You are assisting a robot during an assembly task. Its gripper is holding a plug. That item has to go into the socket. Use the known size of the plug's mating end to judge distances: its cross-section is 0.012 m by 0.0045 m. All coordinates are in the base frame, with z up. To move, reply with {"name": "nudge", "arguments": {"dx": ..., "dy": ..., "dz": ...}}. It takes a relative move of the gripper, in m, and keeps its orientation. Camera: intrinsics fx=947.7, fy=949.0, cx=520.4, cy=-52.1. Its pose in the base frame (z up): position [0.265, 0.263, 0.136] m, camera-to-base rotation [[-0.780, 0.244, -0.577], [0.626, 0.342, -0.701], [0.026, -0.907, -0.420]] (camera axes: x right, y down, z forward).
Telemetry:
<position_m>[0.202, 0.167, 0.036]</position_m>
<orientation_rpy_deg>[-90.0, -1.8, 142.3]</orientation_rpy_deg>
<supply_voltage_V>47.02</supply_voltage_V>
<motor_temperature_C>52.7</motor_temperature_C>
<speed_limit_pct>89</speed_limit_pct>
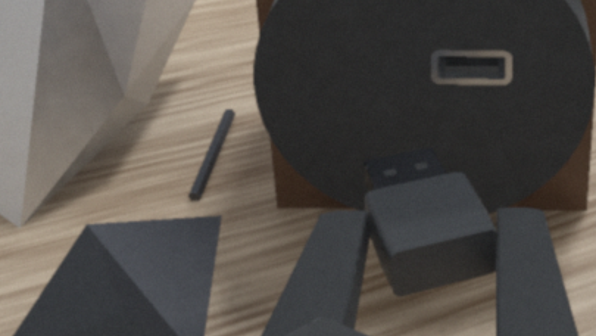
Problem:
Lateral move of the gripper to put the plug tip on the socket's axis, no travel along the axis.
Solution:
{"name": "nudge", "arguments": {"dx": -0.010, "dy": 0.007, "dz": 0.011}}
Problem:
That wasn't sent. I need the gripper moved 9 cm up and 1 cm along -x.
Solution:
{"name": "nudge", "arguments": {"dx": -0.010, "dy": 0.000, "dz": 0.090}}
